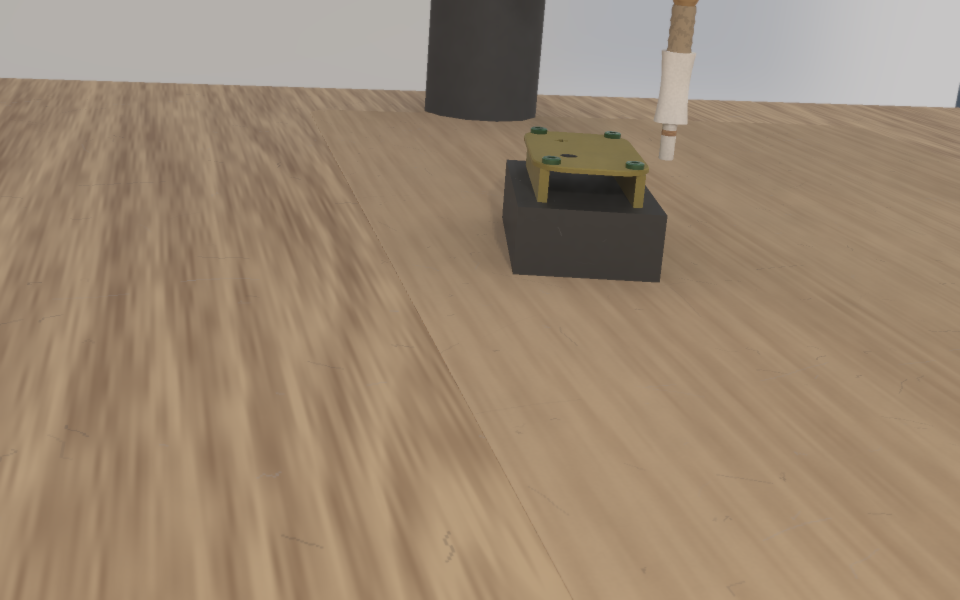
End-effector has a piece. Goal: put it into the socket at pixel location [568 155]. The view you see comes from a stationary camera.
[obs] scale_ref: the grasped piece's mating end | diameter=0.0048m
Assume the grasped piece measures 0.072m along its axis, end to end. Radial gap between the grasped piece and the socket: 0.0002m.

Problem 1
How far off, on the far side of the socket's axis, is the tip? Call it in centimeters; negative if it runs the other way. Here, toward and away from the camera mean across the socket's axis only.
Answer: 0.91
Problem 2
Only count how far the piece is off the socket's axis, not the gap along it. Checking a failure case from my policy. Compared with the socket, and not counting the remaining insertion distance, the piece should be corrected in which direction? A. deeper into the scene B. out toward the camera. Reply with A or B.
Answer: B
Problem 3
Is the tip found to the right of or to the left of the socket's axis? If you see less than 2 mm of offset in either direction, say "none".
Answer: right
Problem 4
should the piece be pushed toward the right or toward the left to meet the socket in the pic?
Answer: toward the left
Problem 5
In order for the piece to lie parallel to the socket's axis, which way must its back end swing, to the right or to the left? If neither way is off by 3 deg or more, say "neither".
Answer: neither
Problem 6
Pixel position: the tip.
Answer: (665, 159)
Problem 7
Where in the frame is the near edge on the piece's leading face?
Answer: (665, 160)
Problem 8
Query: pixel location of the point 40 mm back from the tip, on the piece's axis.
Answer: (681, 34)
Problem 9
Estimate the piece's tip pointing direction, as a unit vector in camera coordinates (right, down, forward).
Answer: [-0.07, 0.95, 0.31]
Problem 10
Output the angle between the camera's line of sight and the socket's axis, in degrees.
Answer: 79 deg
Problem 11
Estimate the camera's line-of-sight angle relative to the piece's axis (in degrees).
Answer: 79 deg
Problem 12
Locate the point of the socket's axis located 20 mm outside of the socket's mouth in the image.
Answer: (574, 93)
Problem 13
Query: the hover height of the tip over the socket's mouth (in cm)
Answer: 0.01 cm
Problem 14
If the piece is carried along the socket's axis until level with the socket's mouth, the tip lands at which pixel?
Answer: (665, 159)
